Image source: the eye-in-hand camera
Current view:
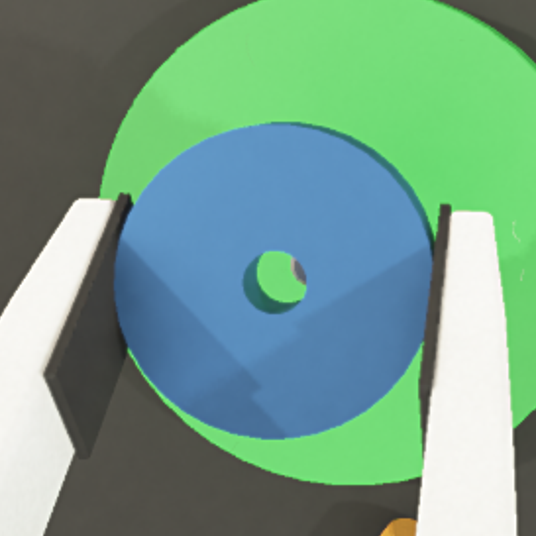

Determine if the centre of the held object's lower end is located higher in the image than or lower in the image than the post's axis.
Higher
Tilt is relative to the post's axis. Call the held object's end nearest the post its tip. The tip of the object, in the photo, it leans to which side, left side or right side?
left
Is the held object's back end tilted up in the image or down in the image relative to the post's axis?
Up
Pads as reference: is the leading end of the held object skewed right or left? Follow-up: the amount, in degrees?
0 degrees
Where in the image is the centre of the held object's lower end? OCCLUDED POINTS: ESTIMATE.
(287, 272)
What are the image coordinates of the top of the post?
(310, 266)
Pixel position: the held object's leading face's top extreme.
(285, 121)
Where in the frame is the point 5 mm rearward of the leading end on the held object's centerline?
(278, 279)
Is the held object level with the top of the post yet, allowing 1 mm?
No
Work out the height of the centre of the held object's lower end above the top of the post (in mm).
13 mm
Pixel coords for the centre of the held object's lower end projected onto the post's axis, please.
(285, 288)
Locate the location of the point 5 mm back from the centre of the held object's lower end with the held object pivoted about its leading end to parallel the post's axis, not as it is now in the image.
(276, 281)
